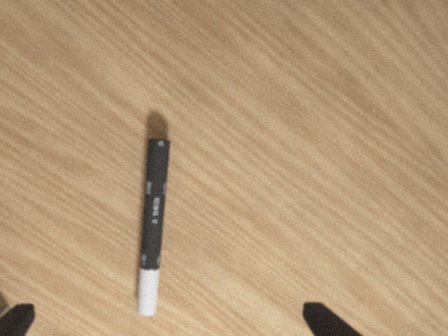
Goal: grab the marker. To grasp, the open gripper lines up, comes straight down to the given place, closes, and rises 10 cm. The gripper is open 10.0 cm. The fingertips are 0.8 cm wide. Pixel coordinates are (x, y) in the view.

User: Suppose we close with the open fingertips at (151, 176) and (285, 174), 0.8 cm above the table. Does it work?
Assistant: No
